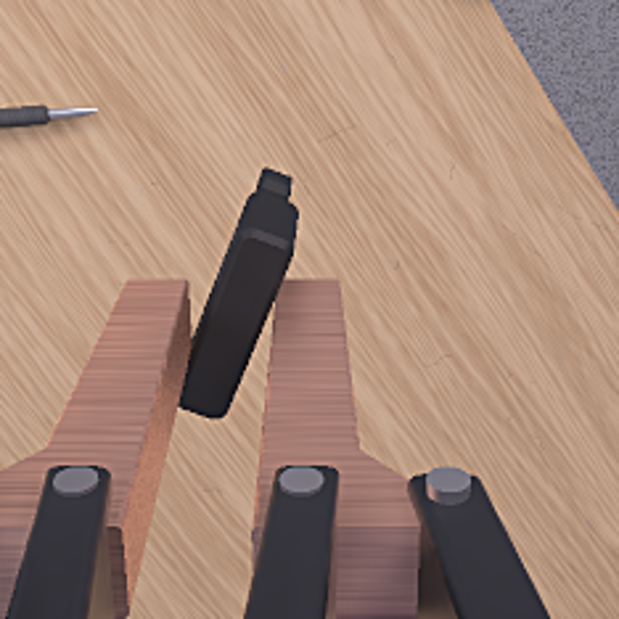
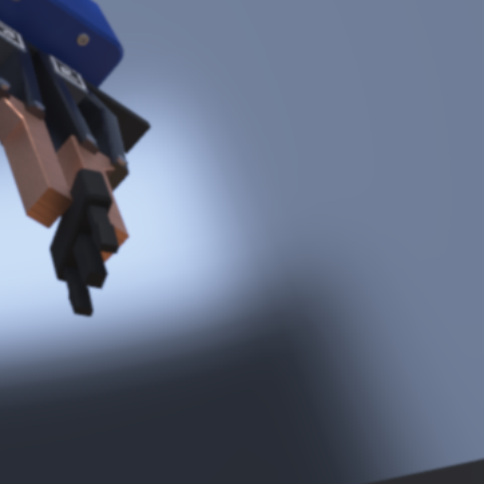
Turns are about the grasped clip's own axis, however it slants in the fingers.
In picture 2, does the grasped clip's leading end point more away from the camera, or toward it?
toward
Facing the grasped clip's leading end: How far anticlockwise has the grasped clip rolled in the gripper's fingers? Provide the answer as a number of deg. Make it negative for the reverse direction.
22
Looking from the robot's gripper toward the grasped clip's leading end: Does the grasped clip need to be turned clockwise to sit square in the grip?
no
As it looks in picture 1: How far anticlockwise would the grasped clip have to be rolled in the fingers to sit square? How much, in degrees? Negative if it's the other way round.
22
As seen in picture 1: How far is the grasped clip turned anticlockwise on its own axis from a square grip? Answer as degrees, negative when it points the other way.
-22
